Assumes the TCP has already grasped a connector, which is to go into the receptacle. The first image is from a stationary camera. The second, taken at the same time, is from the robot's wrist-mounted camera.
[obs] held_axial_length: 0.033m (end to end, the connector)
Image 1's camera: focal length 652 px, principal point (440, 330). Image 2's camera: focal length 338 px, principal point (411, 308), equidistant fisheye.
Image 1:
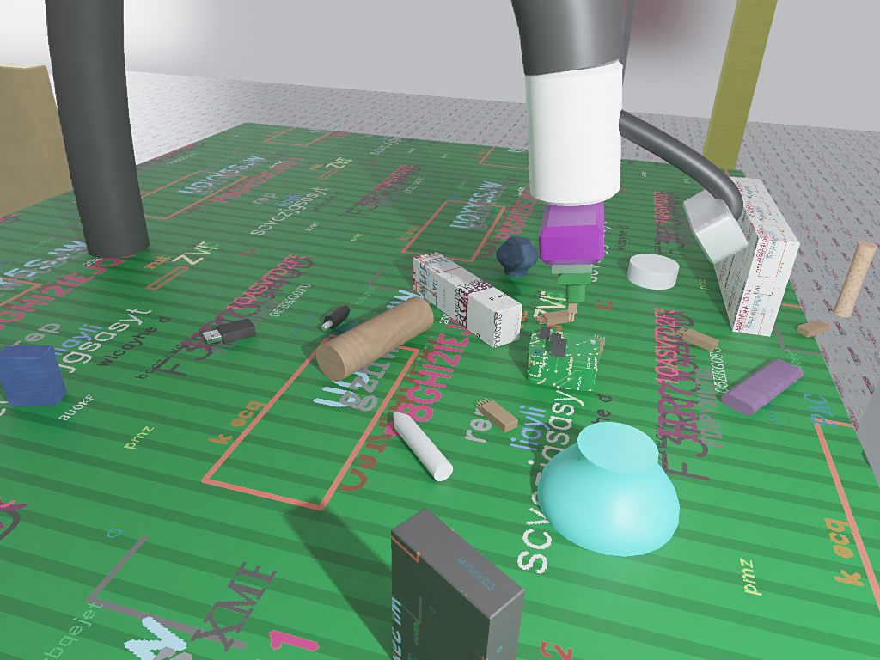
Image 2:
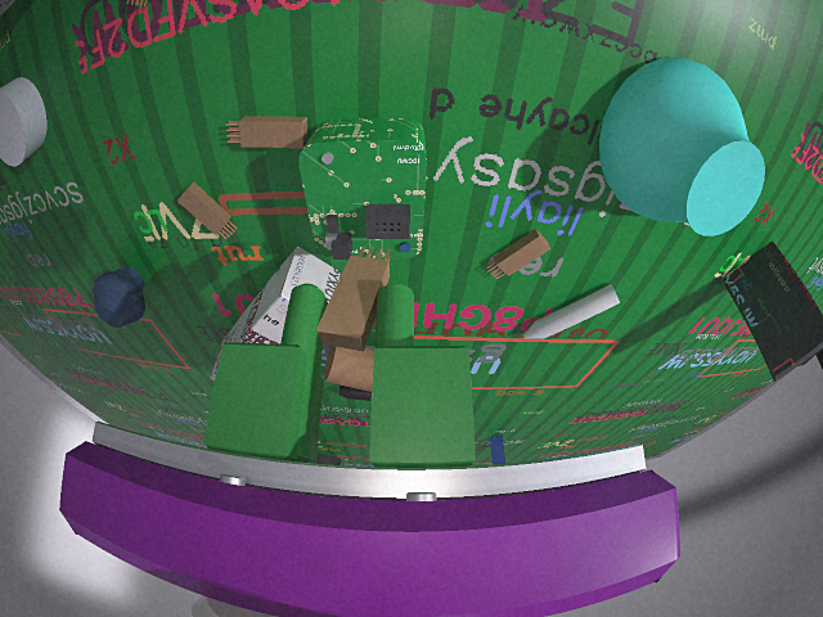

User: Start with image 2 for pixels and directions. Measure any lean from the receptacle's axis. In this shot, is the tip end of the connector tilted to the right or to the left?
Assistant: It's tilted to the right.
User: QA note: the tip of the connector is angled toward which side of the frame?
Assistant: Right
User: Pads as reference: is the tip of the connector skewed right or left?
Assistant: right
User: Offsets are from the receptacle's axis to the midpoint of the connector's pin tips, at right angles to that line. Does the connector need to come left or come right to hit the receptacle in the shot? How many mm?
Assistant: Right, 3 mm
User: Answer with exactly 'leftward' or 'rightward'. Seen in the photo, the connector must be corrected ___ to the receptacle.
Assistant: rightward
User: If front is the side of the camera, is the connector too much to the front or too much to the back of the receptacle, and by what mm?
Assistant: Too much to the front, 6 mm.
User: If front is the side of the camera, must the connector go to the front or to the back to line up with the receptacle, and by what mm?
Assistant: To the back, 6 mm.
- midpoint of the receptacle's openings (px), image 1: (559, 342)
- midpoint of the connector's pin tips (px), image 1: (571, 319)
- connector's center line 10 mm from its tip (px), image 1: (572, 306)
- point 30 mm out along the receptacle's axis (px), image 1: (564, 306)
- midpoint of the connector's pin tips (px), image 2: (376, 251)
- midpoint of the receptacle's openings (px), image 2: (387, 227)
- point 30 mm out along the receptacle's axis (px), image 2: (382, 290)
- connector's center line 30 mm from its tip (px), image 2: (343, 331)
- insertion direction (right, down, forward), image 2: [0.00, -0.77, 0.63]
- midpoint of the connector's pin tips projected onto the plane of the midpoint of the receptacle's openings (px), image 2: (381, 213)
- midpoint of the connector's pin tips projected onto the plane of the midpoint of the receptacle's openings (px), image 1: (567, 342)
